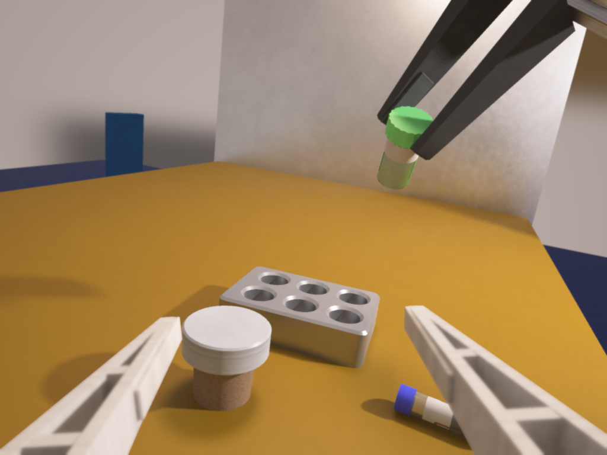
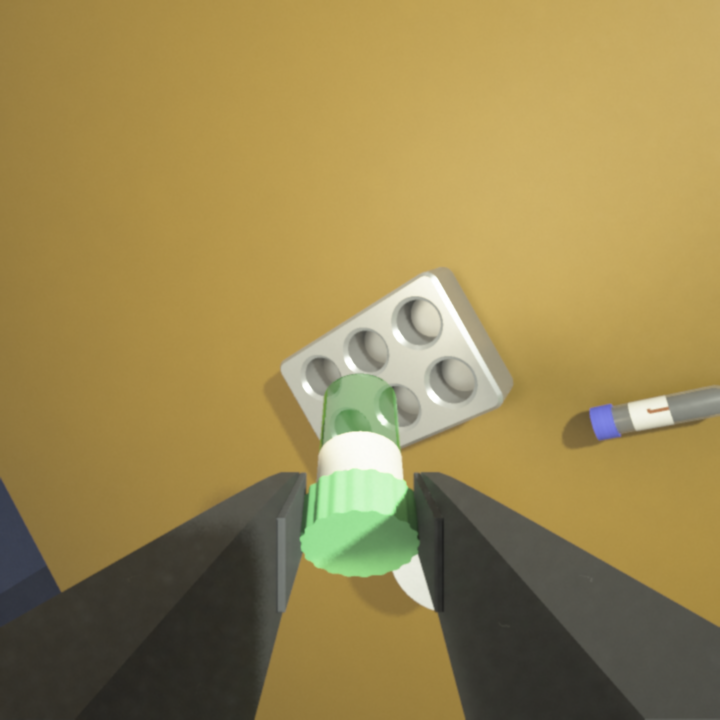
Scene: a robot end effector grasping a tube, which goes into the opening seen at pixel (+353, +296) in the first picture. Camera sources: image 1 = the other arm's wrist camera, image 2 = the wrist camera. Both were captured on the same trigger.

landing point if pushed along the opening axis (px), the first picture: (369, 307)
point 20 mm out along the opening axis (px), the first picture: (357, 272)
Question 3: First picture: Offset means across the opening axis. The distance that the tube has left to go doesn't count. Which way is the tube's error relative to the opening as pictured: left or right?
Right
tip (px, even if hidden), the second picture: (359, 399)
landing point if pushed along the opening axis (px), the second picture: (453, 331)
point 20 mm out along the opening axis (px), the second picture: (400, 332)
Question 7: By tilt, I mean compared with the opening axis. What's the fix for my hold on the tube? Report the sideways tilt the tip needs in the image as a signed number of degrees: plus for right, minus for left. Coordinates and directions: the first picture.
5°
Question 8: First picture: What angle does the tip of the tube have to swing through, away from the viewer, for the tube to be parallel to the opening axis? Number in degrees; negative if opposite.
-34
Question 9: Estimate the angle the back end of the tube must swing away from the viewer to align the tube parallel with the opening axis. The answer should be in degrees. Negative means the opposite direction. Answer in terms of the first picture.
34
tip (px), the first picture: (392, 178)
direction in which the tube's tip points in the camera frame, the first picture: [-0.08, 0.64, 0.76]
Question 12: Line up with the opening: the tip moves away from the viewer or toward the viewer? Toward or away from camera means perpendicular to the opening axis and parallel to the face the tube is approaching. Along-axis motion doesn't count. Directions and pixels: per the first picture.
away
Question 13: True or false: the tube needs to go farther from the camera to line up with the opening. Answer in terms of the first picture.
True
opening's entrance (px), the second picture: (416, 323)
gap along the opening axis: 94.4 mm
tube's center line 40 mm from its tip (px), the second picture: (359, 516)
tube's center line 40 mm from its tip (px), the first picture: (408, 130)
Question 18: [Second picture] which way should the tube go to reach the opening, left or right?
left
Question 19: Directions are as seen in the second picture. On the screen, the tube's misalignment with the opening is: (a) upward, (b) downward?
(b) downward
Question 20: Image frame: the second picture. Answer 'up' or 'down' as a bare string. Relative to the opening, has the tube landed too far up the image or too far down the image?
down
